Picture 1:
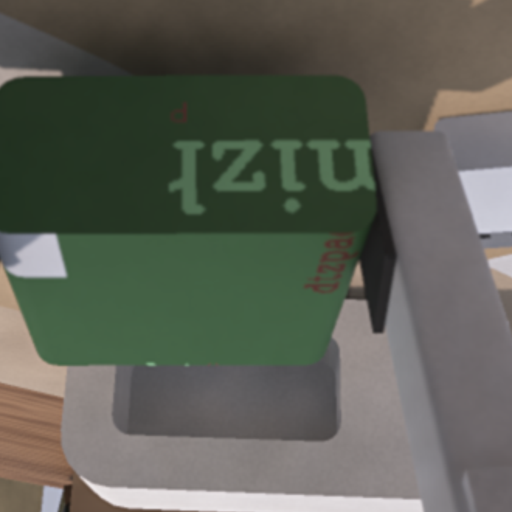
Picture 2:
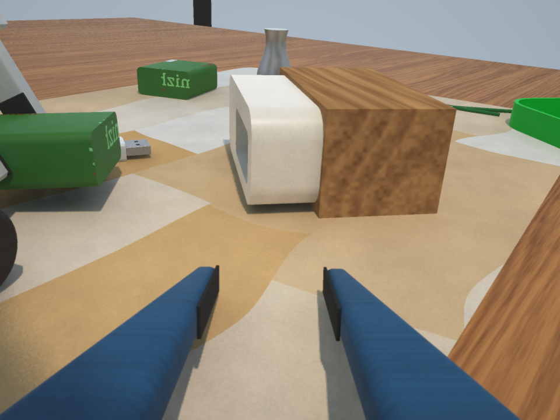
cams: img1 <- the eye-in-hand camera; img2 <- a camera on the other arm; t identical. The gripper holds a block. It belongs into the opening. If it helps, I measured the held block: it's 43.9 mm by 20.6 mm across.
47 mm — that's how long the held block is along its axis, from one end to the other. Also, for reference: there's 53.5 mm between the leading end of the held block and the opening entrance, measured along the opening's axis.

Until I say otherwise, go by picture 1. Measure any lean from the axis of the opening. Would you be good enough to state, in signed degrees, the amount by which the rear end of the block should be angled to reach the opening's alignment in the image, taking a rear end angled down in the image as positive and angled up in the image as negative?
+2°
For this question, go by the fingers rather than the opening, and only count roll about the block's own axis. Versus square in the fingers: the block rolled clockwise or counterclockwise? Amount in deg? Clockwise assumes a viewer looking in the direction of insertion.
0°
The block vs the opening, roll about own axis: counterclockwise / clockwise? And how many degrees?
Counterclockwise, 3°
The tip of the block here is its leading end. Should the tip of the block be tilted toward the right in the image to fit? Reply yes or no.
yes
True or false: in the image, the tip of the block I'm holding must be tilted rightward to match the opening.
True
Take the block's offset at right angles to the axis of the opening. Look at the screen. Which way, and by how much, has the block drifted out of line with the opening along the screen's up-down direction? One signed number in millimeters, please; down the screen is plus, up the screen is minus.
+0.7 mm
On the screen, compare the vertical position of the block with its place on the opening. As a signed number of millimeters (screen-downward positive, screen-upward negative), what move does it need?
-0.7 mm
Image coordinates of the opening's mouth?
[226, 383]
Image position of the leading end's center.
[181, 300]
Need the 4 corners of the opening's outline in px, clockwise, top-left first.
[118, 327], [339, 333], [341, 442], [110, 434]
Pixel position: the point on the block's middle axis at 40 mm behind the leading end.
[179, 179]
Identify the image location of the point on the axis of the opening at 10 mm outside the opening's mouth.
[223, 369]
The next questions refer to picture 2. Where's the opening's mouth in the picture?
[241, 143]
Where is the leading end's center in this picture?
[107, 146]
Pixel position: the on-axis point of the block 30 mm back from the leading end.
[29, 148]
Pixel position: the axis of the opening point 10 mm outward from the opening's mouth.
[217, 144]
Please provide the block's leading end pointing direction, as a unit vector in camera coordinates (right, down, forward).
[1.00, -0.04, 0.09]
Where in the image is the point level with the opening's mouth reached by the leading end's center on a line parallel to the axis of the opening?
[242, 144]
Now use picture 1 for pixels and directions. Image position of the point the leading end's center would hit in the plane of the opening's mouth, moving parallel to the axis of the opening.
[206, 386]
